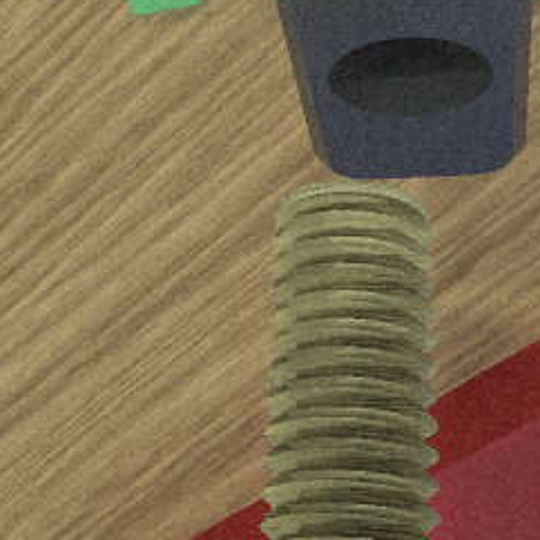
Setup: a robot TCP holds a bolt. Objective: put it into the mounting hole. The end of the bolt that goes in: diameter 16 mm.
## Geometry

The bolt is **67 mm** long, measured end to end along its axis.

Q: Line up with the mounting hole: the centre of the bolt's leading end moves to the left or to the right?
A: Right
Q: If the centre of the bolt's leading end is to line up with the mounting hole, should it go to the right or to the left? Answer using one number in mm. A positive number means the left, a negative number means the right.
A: -6.5
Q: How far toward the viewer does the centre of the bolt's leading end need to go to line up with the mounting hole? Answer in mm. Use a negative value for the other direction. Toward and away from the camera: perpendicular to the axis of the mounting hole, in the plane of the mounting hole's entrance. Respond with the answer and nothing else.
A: 3.4
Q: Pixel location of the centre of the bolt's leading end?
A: (352, 209)
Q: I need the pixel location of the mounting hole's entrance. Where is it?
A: (410, 78)
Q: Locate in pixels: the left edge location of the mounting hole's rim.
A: (327, 81)
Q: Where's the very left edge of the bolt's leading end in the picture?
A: (281, 208)
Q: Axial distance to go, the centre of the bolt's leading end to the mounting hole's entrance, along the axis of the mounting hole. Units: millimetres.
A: 12.8 mm
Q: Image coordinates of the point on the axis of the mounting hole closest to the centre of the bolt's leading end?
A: (417, 194)
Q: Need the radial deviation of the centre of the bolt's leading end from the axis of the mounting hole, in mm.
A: 7.3
